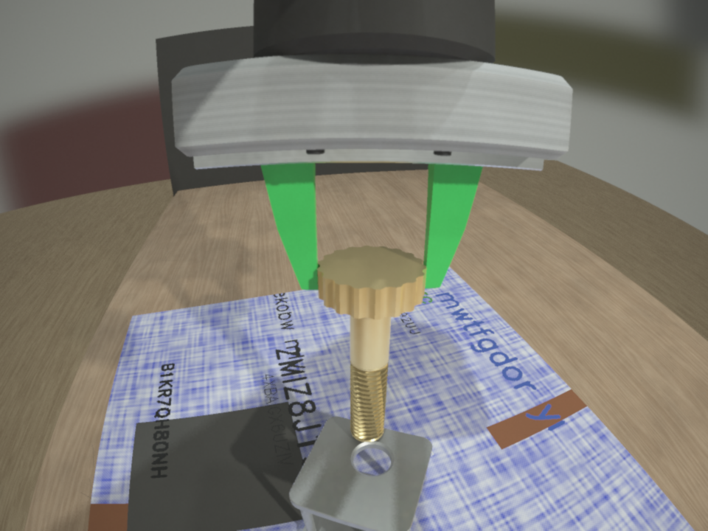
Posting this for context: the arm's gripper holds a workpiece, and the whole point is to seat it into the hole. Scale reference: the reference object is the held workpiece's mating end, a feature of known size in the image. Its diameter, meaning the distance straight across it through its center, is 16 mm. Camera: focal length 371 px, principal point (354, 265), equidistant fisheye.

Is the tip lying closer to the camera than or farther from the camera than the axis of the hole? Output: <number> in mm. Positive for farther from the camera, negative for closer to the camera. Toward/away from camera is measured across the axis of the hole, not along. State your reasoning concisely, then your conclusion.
Tip at (367, 430), hole at (372, 458)
Gap along the axis ≈ 2.4 mm
Pushed straight in, it lands at (366, 433)
Its miss has a component of 24.7 px farther from the camera
Scale that way ≈ 1.73 px/mm
Offset = 24.7 / 1.73 = 14.3 mm
=> 14.3

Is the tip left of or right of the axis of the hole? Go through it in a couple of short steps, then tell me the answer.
Tip at (367, 430), hole at (372, 458)
Gap along the axis ≈ 2.4 mm
Pushed straight in, it lands at (366, 433)
Its miss has a component of 7.0 px left
Scale that way ≈ 2.15 px/mm
Offset = 7.0 / 2.15 = 3.3 mm
=> Left

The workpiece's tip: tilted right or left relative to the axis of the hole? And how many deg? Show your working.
Tip at (367, 430)
50 mm back along its center line: (369, 347)
If it were straight, that would be at (369, 355)
The difference has a component of 0.7 px left
At about 2.57 px/mm, that's 0.7 / 2.57 = 0.3 mm
Its upper end leans asin(0.3 / 50) = 0° that way
=> 0°

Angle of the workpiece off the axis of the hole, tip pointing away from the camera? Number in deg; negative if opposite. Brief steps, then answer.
If it were straight, the workpiece would be seen about 35° from end-on
It's seen about 41° from end-on
Its upper end leans 41 - 35 = 6° farther from the camera, so its tip points closer to the camera
=> -6

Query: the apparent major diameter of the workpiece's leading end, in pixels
30 px

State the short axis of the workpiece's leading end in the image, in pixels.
22 px

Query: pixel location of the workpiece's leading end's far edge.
(367, 419)

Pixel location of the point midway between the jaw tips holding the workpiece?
(371, 287)

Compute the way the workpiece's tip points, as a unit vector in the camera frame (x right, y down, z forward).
[0.00, 0.92, 0.40]

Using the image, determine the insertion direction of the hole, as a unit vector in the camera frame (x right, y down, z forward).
[0.00, 0.87, 0.49]

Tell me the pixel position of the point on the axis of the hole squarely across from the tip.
(372, 455)
